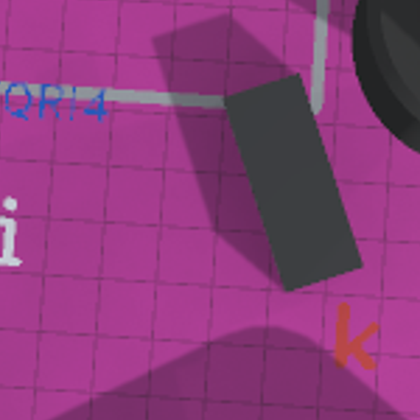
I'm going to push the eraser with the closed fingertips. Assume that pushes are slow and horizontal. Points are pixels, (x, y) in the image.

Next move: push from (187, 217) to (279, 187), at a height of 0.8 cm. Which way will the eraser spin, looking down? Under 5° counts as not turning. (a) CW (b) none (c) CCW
b
